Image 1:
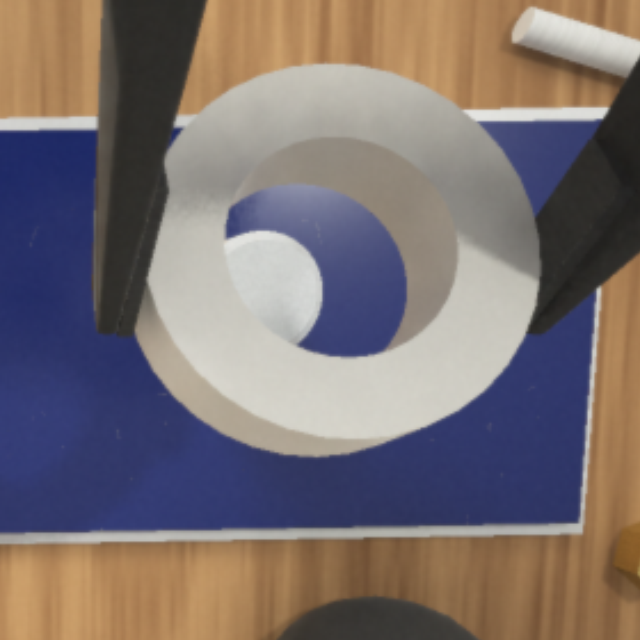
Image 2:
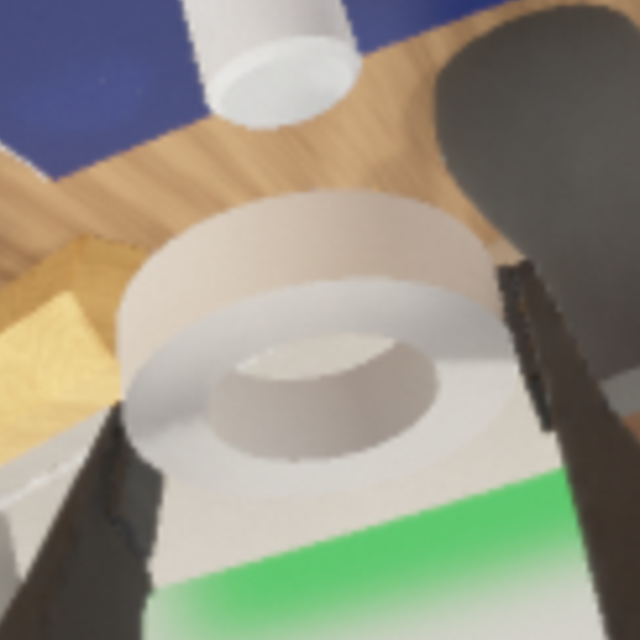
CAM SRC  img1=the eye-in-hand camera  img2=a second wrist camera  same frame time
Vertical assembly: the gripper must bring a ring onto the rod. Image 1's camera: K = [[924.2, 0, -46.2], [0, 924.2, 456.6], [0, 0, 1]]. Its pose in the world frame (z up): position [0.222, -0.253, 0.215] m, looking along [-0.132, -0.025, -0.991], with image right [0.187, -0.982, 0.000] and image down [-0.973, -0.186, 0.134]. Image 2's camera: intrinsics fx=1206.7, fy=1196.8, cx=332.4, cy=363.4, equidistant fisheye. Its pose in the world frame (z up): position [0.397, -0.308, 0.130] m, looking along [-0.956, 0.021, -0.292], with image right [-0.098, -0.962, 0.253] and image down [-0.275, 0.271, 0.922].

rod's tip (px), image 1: (262, 294)
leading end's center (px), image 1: (302, 282)
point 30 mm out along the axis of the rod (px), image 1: (326, 287)
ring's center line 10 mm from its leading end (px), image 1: (328, 257)
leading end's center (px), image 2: (308, 316)
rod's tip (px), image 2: (287, 91)
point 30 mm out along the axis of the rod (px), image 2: (338, 269)
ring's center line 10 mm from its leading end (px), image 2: (319, 375)
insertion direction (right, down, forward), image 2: [-0.25, -0.92, 0.29]
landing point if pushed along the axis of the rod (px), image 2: (250, 104)
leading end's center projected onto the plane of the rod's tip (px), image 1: (231, 292)
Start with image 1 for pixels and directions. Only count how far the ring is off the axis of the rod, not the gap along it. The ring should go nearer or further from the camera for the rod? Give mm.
Further, 5.7 mm.
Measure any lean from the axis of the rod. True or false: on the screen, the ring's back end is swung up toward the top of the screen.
True
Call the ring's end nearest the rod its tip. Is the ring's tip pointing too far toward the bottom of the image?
Yes
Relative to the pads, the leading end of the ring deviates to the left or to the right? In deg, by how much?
right, 1°
